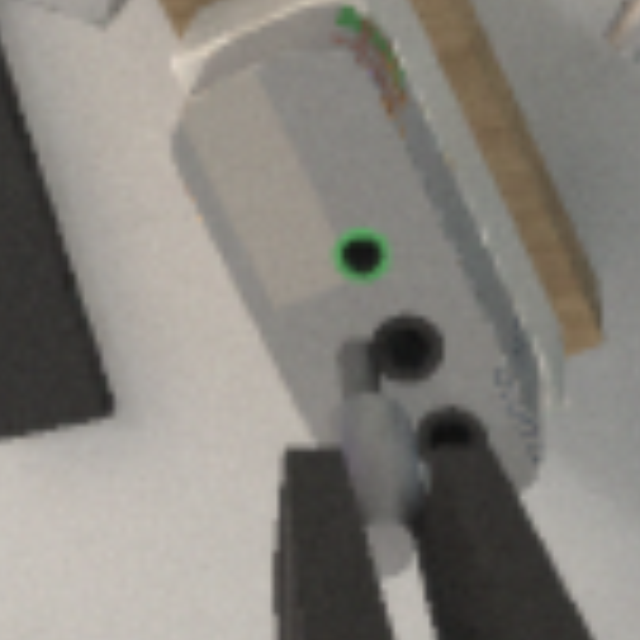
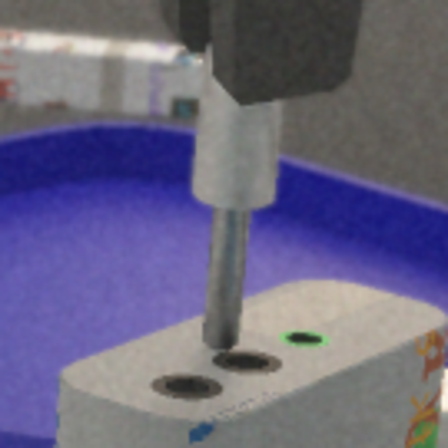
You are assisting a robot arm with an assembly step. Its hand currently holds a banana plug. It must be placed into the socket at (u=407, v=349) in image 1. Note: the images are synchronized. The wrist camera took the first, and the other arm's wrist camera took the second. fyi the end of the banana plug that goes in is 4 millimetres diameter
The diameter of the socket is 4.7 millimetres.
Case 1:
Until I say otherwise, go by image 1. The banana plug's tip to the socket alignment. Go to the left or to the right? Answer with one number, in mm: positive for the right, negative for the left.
5
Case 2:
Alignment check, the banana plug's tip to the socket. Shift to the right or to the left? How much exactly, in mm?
5 mm right
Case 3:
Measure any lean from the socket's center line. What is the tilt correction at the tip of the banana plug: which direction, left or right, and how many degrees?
Right, 7°
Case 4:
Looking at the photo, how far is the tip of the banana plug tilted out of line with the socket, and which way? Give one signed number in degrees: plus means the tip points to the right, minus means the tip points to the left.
-7°
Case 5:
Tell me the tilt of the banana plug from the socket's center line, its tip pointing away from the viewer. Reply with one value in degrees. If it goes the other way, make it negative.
-2
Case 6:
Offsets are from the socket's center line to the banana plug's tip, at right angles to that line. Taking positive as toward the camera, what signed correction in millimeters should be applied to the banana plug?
+1 mm
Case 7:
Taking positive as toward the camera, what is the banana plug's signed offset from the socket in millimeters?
-1 mm
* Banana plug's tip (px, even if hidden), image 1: (356, 353)
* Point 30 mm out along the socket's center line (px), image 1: (392, 476)
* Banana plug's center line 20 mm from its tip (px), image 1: (368, 445)
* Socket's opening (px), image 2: (247, 362)
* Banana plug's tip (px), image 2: (219, 345)
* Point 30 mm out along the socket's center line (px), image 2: (266, 89)
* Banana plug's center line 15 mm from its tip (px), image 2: (231, 219)
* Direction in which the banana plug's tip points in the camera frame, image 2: [-0.12, 0.88, 0.46]
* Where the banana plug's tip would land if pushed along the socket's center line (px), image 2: (219, 347)
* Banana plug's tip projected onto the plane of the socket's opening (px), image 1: (356, 352)
